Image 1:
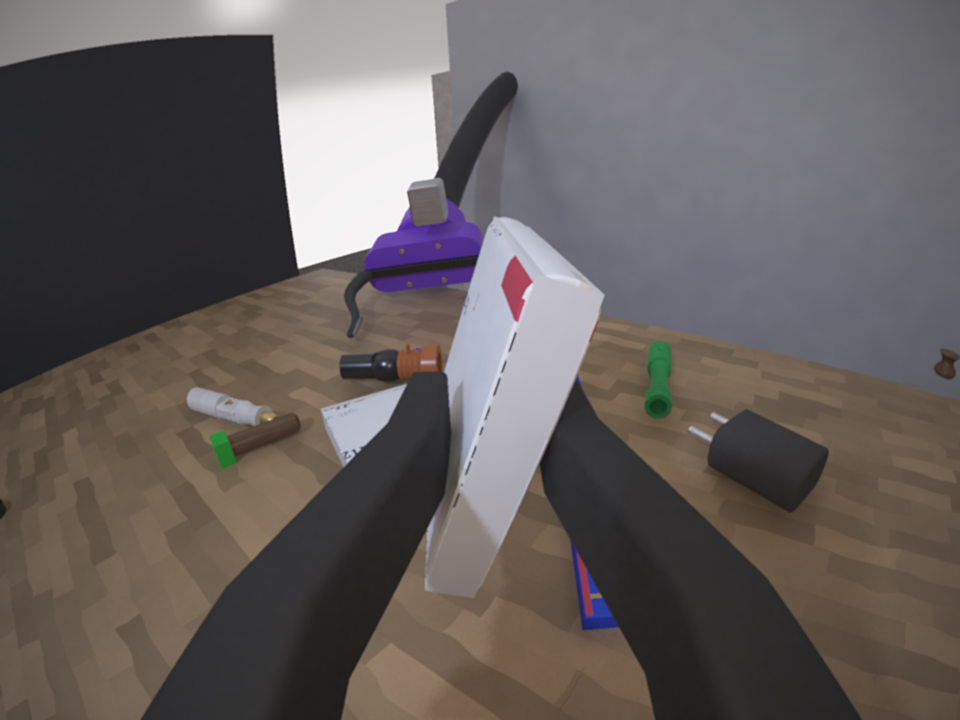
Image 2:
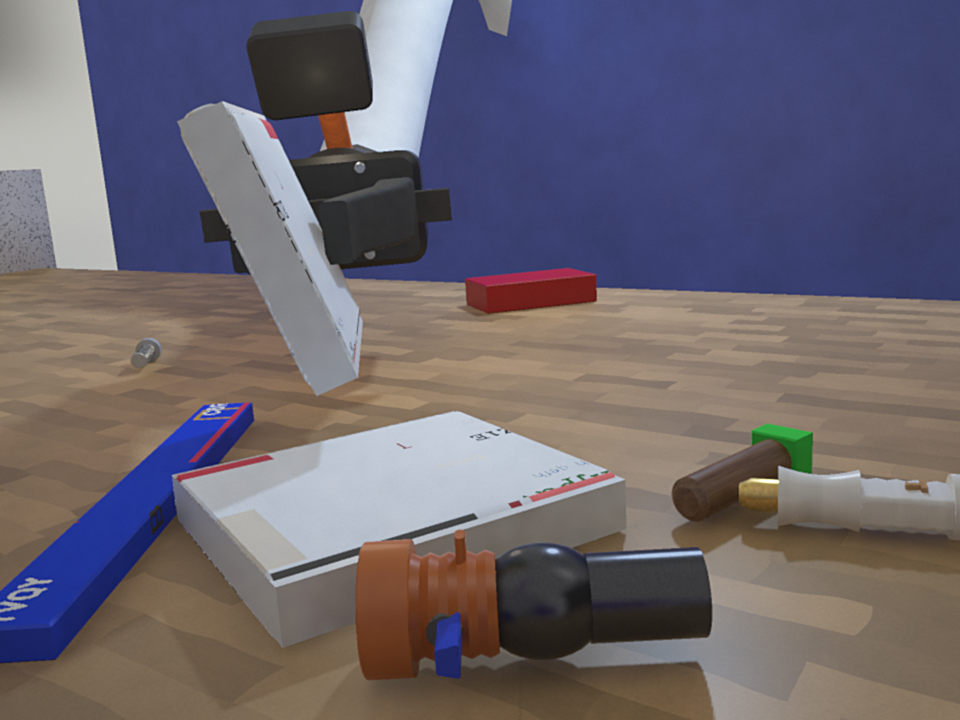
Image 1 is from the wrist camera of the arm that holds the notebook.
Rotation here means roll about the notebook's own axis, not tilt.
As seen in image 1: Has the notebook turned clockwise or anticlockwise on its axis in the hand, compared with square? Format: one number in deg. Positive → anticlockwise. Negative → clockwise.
-19
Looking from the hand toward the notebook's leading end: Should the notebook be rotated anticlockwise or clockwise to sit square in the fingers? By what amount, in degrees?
anticlockwise, 19°
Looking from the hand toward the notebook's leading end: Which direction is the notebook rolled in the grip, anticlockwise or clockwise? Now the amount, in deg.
clockwise, 19°
